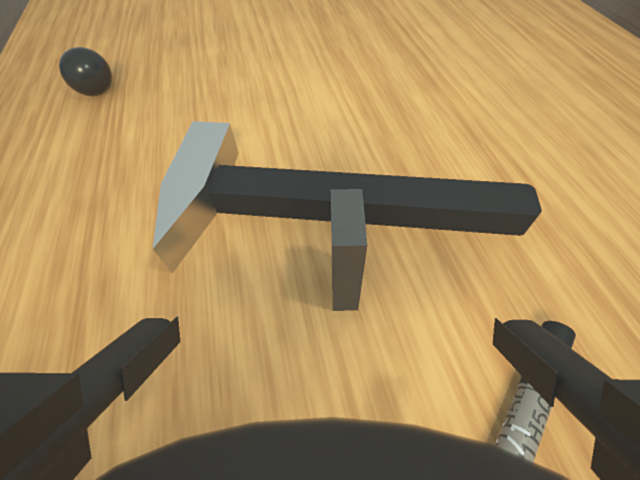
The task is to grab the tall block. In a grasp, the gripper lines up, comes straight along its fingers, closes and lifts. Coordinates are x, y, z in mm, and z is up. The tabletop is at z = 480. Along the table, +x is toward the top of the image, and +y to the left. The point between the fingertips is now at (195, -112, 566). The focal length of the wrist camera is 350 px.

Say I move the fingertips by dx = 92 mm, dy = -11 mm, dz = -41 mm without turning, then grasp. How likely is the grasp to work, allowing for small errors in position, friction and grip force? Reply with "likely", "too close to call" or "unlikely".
likely

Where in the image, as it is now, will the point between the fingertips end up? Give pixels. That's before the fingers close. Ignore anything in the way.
(349, 200)

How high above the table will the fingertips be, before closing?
46 mm

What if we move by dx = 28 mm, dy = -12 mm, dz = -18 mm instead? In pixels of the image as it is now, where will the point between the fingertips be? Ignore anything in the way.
(361, 281)

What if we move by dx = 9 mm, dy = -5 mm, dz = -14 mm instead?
(345, 320)

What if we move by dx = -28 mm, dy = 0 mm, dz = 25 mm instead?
(336, 411)

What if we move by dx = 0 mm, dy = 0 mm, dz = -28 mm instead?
(333, 354)

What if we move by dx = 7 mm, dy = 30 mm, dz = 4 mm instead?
(247, 306)

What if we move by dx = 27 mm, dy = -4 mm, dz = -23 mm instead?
(342, 287)

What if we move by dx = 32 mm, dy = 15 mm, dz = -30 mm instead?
(300, 286)

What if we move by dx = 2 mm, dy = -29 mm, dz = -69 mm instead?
(390, 374)
